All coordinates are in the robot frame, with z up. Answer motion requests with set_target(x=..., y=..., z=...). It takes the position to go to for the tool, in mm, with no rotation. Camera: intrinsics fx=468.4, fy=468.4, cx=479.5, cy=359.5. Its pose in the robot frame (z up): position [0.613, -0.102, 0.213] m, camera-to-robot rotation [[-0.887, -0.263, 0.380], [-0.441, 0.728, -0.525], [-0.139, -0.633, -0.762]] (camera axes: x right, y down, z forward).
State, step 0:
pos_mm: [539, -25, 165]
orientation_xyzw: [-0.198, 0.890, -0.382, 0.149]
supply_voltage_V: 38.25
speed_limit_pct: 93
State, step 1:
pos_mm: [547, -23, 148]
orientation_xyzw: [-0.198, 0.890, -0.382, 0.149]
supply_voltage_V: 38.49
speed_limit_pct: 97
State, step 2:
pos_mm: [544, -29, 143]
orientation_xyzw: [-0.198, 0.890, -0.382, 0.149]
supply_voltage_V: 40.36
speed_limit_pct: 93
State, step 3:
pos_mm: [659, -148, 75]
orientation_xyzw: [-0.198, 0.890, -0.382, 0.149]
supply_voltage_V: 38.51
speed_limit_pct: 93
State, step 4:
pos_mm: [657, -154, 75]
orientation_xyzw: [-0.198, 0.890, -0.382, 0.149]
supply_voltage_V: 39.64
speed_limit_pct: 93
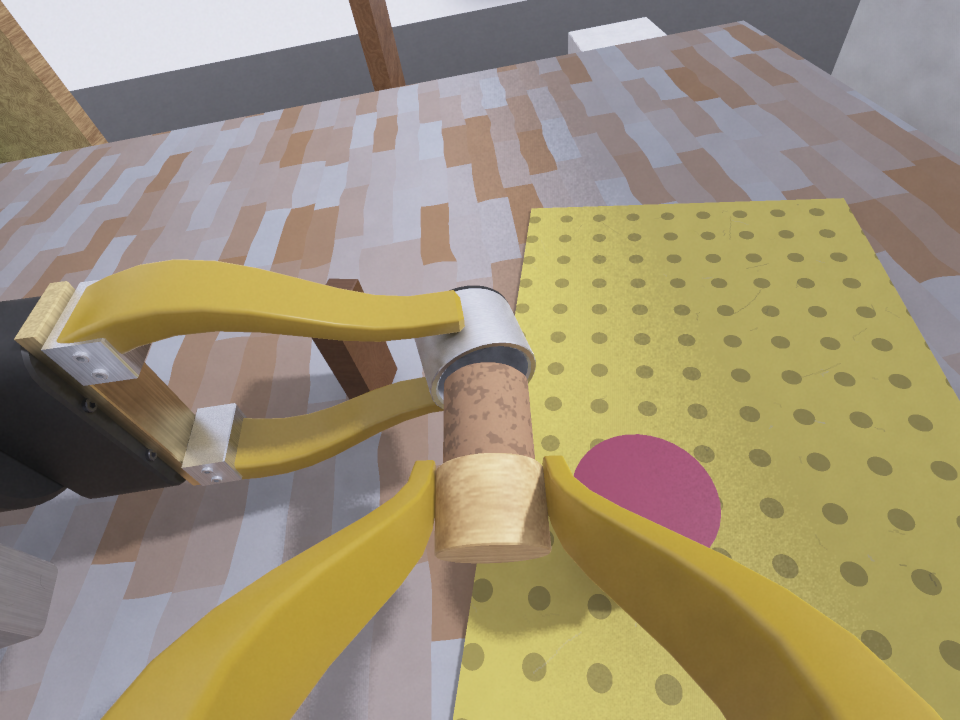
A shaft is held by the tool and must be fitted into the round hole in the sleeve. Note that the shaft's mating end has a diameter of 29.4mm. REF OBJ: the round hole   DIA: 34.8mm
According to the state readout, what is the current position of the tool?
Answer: [657, -154, 75]
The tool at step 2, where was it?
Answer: [544, -29, 143]
